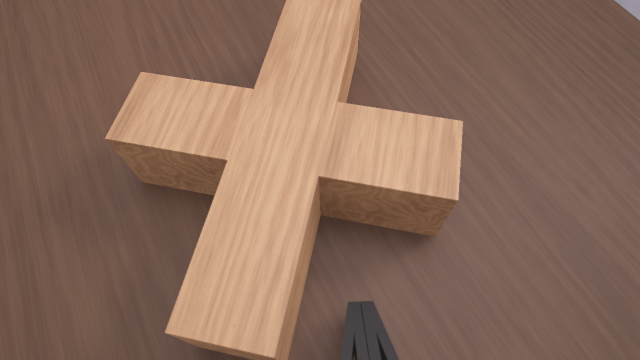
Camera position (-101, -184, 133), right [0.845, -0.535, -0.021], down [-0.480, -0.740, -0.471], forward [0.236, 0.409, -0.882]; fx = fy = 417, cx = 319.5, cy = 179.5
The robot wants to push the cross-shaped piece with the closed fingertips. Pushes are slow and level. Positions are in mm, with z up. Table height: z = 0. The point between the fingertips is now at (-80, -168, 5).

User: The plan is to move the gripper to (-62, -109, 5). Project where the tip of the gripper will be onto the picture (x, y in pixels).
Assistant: (308, 142)

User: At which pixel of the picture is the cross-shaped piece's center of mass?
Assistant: (288, 154)

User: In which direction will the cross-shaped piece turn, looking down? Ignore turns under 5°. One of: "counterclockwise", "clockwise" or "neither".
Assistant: counterclockwise

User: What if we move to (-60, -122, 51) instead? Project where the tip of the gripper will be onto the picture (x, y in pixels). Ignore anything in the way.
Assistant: (332, 76)

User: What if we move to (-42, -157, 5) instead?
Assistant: (434, 216)
